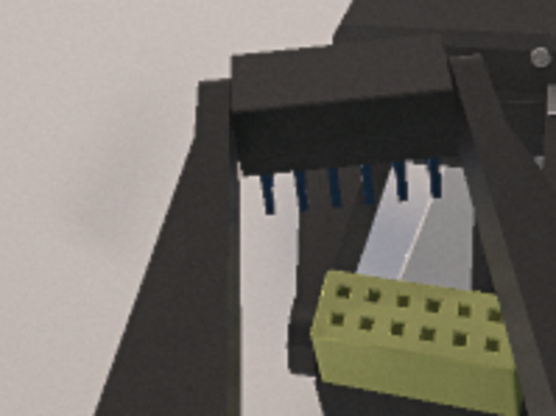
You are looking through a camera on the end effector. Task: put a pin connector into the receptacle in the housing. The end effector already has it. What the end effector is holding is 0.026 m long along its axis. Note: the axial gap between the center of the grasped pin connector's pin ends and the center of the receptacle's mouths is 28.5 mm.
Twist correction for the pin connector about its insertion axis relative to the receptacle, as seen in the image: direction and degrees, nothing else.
clockwise 18°

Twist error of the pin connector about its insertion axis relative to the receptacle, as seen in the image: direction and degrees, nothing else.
counterclockwise 18°

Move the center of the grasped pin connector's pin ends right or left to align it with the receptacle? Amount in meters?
Right, 0.0061 m

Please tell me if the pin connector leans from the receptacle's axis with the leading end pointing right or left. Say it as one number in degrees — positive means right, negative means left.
-4

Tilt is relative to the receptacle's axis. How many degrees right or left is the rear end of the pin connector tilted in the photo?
4° right.

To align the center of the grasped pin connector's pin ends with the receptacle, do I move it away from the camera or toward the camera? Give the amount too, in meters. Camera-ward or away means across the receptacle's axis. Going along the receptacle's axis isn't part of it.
Toward, 0.0038 m

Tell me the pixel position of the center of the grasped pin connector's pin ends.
(351, 188)

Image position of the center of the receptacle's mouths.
(415, 316)

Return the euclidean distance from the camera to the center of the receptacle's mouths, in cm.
21.2 cm

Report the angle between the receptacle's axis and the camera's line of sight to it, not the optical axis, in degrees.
34 deg

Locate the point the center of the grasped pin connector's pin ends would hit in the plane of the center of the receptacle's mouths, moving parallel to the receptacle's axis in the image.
(375, 302)

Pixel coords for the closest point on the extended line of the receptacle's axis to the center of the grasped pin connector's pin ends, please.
(394, 201)
